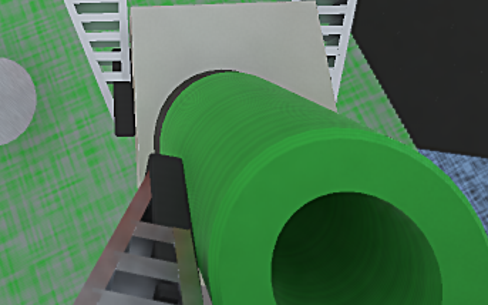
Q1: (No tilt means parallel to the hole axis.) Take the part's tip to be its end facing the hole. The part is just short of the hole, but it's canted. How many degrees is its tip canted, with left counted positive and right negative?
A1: +2°
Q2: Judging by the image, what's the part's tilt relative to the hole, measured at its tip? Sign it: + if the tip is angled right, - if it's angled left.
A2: -2°
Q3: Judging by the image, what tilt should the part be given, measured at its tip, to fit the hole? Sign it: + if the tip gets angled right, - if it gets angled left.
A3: 2°
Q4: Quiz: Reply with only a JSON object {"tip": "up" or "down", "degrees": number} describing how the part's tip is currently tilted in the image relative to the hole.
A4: {"tip": "up", "degrees": 12}
